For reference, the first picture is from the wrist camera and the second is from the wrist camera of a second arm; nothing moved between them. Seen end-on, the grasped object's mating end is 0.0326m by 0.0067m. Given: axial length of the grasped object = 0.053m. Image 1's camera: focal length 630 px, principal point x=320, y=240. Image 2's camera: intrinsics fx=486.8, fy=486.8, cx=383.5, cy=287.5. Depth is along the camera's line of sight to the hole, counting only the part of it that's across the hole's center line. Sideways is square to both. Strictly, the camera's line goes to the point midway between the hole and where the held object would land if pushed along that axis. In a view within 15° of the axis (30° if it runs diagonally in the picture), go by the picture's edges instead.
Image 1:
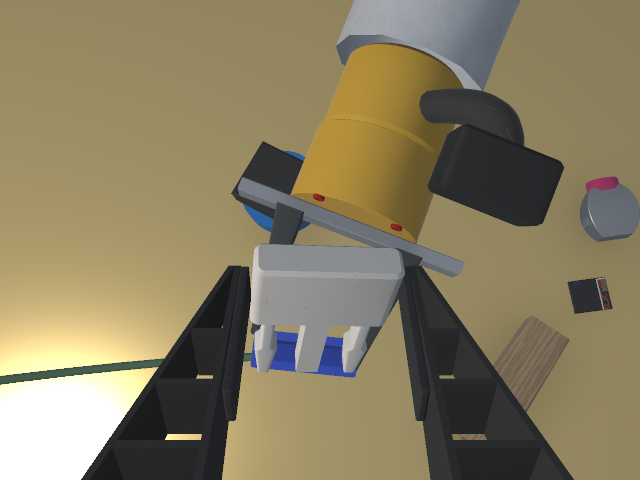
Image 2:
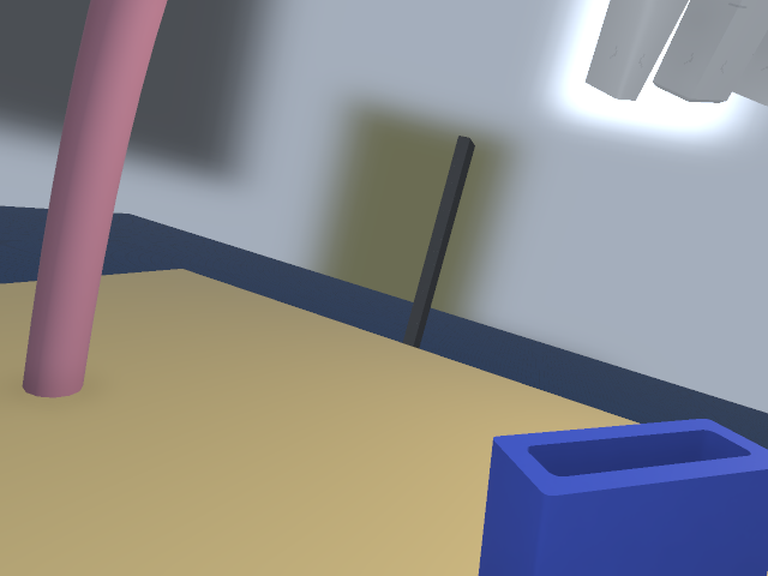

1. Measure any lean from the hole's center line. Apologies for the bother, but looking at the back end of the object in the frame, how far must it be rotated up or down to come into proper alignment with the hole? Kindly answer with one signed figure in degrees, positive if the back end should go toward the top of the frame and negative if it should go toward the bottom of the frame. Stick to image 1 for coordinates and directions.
-27°

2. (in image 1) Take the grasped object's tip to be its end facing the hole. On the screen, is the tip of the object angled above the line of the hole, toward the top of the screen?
No

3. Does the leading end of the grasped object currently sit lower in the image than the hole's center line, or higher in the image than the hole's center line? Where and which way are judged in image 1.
Lower

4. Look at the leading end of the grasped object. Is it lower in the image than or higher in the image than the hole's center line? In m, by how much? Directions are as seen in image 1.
Lower, 0.0039 m

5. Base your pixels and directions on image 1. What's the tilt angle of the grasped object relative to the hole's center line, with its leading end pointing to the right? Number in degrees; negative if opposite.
-4

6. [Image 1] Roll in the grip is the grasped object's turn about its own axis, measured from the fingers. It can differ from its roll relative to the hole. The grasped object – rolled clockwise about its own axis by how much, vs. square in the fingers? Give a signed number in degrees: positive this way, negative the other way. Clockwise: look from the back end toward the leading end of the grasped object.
-4

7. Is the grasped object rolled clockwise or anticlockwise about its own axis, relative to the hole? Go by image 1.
Anticlockwise

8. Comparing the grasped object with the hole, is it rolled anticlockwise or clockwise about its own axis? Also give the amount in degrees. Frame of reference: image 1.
Anticlockwise, 7 degrees
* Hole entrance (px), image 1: x=305, y=353
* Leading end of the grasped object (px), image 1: x=305, y=362
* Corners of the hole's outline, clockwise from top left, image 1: x=262, y=338, x=349, y=347, x=347, y=368, x=260, y=359
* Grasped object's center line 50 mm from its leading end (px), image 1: x=329, y=265
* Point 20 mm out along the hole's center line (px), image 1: x=307, y=352
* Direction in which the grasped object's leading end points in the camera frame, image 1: [-0.13, 0.62, 0.77]
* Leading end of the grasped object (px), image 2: x=686, y=94
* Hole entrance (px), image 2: x=640, y=450
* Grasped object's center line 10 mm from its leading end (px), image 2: x=730, y=9
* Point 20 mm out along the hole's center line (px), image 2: x=664, y=316
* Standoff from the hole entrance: 0.0494 m
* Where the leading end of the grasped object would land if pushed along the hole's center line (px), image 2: x=629, y=435
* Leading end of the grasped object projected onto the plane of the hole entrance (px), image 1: x=299, y=363

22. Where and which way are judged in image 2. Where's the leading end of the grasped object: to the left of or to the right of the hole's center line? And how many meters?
Left, 0.0018 m

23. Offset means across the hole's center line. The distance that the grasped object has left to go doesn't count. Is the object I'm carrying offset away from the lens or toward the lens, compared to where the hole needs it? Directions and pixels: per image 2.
It's offset away from the lens.

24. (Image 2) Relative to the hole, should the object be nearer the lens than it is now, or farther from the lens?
Nearer
